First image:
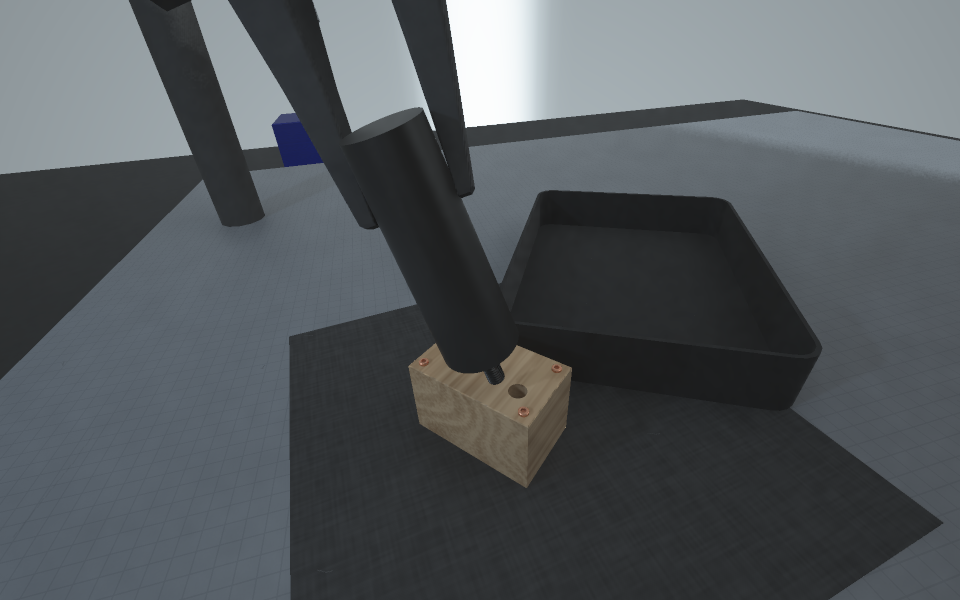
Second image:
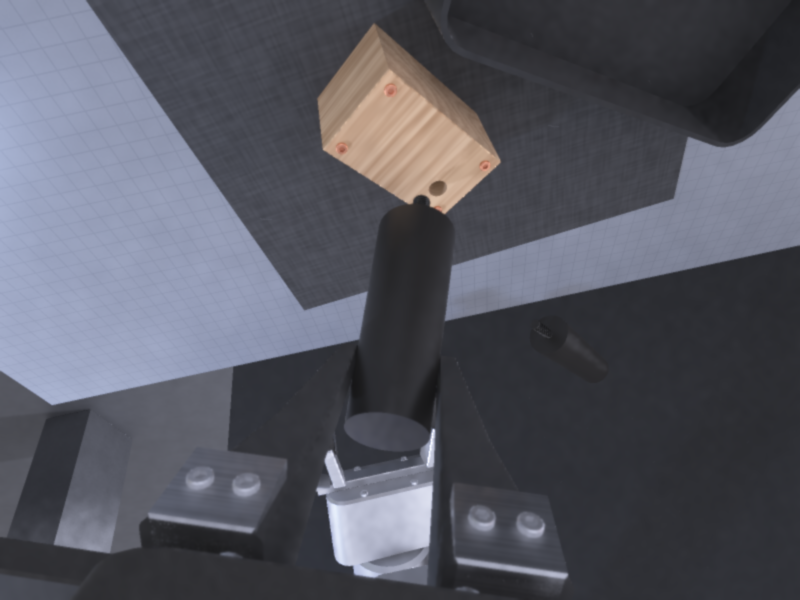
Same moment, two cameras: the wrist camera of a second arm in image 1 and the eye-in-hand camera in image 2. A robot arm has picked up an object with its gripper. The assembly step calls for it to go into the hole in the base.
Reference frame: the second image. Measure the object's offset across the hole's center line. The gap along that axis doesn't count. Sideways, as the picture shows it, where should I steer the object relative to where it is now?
Further right
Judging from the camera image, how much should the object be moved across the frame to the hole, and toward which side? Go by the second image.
8.7 mm toward the right
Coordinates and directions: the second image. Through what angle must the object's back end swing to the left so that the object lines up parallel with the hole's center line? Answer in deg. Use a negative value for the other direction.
-16
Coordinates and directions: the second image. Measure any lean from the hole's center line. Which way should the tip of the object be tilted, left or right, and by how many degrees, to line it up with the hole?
Left, 16 degrees
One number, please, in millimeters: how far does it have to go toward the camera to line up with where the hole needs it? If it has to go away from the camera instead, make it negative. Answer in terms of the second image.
-3.4 mm
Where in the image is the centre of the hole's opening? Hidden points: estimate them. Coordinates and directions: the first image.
(517, 391)
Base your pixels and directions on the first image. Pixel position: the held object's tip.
(496, 378)
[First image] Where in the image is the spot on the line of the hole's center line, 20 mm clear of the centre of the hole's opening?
(517, 358)
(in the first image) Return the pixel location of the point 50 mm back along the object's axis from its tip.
(456, 290)
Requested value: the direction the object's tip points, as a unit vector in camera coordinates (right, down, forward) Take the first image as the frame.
[0.32, 0.77, 0.55]
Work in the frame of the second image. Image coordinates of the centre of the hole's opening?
(437, 188)
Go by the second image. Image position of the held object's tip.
(421, 201)
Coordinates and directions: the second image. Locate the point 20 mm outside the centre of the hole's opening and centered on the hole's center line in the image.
(447, 216)
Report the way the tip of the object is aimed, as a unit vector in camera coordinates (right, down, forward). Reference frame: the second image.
[0.12, -0.76, 0.64]
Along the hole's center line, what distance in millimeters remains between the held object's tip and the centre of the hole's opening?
8.9 mm
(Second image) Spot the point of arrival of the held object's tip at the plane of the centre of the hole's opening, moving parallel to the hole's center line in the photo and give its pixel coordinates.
(418, 189)
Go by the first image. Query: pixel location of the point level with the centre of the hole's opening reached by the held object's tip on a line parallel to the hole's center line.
(497, 392)
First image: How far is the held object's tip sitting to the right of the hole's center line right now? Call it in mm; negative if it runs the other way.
-9.3
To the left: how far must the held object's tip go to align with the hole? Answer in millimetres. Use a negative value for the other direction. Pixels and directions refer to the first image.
-9.3
